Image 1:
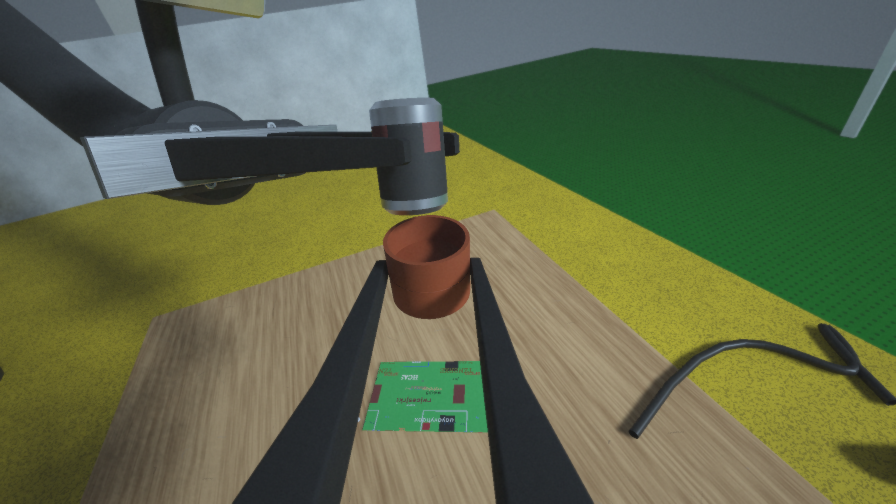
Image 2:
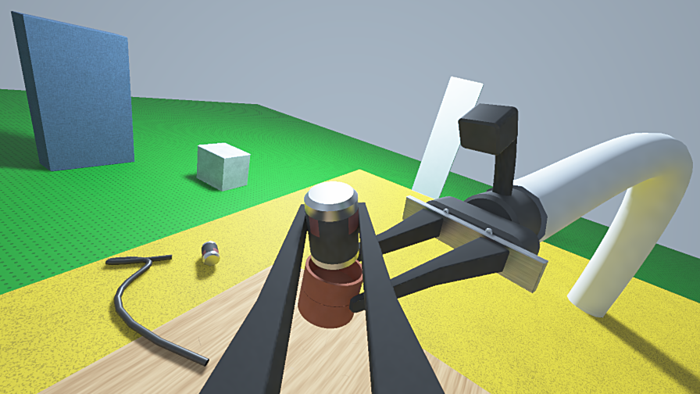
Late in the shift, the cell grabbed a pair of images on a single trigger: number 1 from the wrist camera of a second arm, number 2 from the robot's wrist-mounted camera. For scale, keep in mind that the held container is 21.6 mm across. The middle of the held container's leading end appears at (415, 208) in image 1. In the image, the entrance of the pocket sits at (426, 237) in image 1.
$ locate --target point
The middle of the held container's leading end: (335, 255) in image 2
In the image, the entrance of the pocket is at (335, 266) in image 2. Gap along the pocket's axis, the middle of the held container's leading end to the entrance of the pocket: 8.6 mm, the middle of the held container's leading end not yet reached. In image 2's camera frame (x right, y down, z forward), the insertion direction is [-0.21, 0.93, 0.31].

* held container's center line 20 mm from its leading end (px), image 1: (409, 145)
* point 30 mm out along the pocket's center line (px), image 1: (417, 150)
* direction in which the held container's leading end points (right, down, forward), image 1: [0.07, 0.94, 0.33]
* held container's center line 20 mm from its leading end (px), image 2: (332, 218)
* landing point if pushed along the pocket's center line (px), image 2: (331, 271)
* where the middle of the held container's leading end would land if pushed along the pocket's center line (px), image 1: (418, 230)
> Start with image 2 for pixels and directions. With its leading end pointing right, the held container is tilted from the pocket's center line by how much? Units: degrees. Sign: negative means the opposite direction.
13
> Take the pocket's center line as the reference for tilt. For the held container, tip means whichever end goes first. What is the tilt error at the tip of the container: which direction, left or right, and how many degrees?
Right, 13°
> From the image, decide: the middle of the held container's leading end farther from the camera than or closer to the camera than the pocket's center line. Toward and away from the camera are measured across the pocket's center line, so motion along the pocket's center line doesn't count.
closer
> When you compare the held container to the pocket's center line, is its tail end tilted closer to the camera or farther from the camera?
closer
